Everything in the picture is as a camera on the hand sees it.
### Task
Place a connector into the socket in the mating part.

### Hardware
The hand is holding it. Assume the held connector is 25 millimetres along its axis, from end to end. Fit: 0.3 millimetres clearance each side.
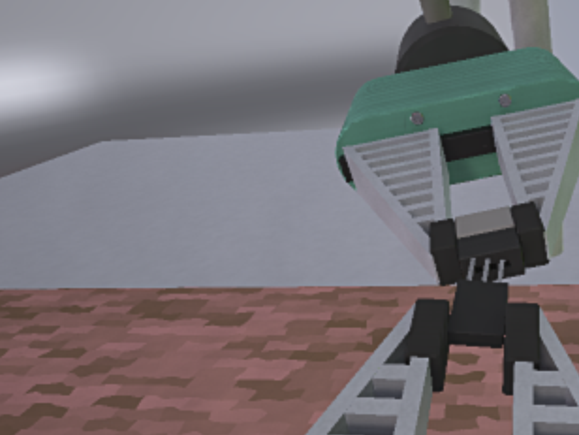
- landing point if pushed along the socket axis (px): (486, 254)
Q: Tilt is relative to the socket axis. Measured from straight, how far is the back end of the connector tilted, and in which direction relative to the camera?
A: 8°, away from the camera
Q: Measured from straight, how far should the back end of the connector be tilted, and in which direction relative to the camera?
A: 8°, toward the camera
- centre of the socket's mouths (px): (492, 267)
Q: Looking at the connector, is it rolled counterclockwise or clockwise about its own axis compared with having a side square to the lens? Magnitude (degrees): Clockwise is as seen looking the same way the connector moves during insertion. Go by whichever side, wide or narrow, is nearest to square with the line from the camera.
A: counterclockwise, 7 degrees
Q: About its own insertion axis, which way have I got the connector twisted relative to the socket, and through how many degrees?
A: Clockwise, through 10 degrees.
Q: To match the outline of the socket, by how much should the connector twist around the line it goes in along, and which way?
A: Anticlockwise, 10°.
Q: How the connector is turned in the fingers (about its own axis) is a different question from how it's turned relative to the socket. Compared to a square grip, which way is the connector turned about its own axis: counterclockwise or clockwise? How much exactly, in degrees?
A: 0 degrees
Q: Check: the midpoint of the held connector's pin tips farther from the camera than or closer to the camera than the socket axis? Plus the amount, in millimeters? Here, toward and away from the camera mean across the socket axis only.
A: closer, 4.0 mm
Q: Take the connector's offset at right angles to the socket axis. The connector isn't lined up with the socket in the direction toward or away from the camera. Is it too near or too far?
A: Too near
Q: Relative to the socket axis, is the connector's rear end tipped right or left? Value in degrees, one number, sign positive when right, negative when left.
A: -13
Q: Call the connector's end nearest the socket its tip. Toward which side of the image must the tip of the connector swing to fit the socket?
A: Left
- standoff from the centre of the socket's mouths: 3.0 mm
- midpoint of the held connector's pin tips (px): (487, 260)
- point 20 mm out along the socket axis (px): (502, 315)
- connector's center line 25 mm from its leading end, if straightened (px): (499, 325)
